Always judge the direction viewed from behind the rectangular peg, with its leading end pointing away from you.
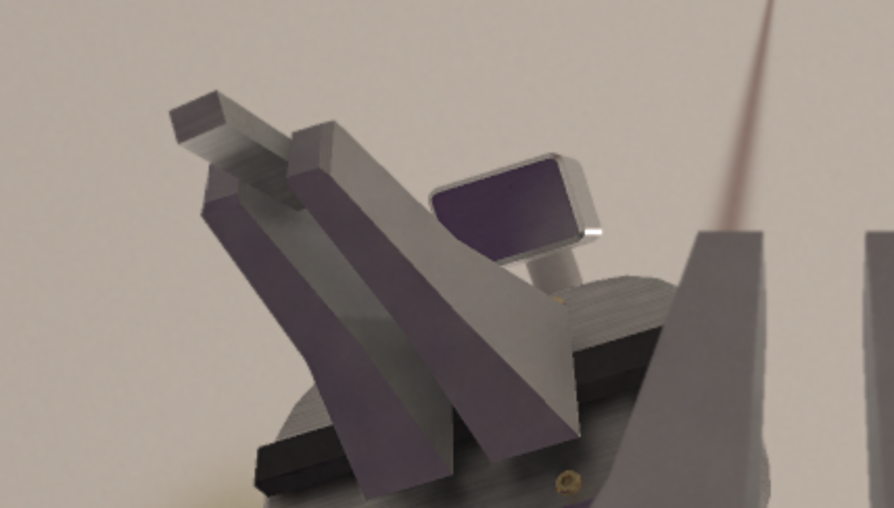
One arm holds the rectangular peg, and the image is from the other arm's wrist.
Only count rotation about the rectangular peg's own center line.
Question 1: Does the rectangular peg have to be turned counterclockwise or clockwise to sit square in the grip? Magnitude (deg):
Counterclockwise, 6.4°
